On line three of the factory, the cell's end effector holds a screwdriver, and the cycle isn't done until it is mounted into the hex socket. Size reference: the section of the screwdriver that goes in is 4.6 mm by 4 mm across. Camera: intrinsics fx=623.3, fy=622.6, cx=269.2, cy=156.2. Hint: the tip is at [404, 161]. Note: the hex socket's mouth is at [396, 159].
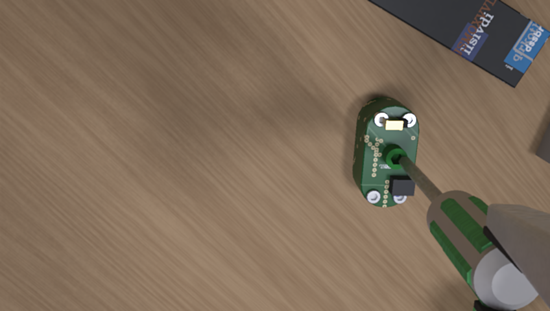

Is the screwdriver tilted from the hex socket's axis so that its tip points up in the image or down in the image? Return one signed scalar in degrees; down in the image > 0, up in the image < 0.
4

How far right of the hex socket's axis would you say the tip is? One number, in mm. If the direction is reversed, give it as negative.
2.9

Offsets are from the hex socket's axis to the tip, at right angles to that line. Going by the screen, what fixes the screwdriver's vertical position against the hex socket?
Bring it higher

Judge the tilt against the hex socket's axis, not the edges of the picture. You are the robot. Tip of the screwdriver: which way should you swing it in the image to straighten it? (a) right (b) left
b

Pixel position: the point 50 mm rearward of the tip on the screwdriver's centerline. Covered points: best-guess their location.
[438, 199]

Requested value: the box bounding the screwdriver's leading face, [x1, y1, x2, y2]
[398, 156, 409, 166]

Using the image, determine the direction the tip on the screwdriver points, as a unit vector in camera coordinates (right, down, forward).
[-0.01, -0.23, 0.97]

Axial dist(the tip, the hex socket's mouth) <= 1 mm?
yes
